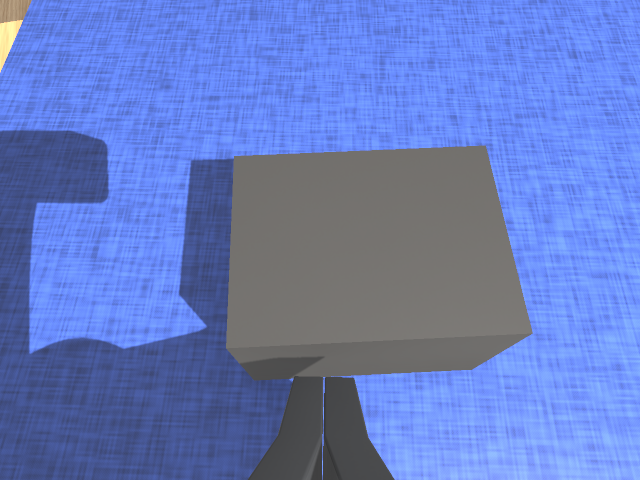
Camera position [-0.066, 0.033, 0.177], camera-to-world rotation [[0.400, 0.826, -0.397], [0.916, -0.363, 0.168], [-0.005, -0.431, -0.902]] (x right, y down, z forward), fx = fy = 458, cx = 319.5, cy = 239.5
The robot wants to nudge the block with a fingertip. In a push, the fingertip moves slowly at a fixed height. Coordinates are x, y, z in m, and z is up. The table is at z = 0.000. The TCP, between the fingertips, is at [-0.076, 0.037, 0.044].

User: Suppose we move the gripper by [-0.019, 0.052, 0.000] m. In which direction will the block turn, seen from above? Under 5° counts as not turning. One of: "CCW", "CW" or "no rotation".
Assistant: CCW

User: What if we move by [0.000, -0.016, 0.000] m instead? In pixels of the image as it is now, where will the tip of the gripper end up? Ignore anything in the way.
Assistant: [268, 438]

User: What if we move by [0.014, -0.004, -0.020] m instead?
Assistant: [330, 471]
